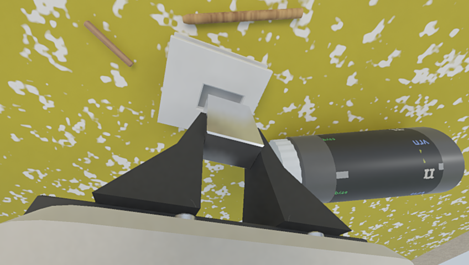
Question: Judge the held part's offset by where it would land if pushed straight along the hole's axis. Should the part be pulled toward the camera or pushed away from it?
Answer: pushed
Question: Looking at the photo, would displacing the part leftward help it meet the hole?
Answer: Yes
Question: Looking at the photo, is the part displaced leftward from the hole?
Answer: No
